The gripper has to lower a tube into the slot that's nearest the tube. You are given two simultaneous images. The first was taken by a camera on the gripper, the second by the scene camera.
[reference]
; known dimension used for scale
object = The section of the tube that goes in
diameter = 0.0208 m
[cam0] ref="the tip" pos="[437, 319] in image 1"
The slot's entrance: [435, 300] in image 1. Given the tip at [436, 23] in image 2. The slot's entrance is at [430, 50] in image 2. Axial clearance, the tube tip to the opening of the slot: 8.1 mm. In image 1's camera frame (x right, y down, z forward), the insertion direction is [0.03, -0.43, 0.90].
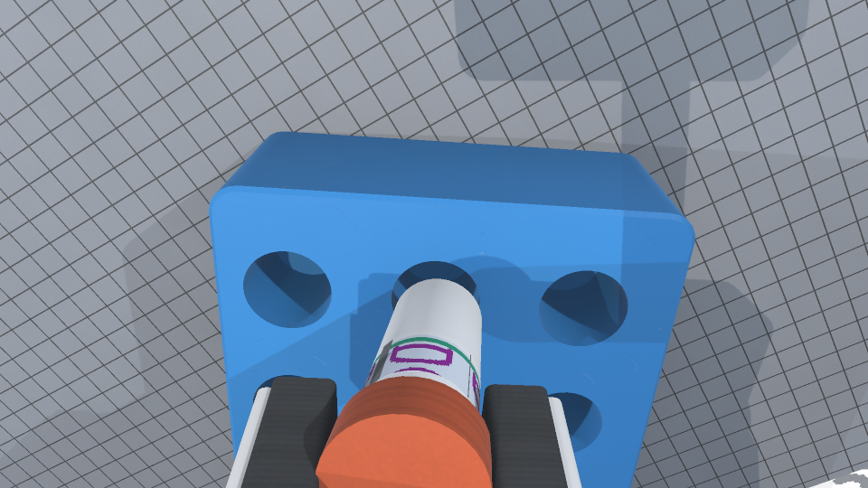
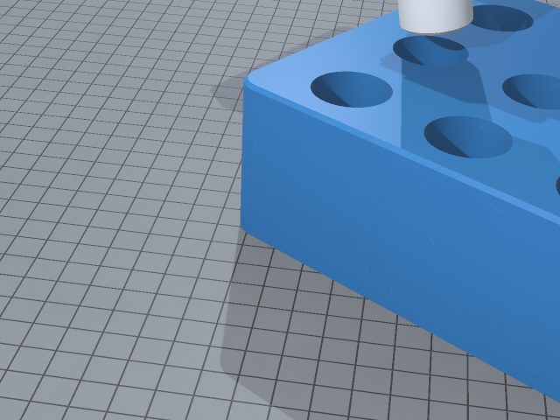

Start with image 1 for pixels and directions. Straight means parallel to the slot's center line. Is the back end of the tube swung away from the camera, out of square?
No
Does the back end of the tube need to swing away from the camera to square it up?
Yes
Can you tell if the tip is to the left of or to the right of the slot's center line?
right
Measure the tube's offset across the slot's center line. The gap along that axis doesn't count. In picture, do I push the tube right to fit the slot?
No
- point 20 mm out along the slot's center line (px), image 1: [433, 346]
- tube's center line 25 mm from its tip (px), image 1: [428, 366]
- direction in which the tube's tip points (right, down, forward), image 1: [0.08, -0.26, 0.96]
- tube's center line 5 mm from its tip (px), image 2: [435, 6]
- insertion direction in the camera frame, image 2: [-0.04, 0.84, 0.54]
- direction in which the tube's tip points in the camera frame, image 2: [0.14, 0.87, 0.47]
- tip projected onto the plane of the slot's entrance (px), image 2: [433, 50]
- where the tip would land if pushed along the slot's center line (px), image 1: [438, 301]
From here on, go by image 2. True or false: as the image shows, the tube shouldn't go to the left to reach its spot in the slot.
False
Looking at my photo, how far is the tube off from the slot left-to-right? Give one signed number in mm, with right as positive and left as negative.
+1 mm
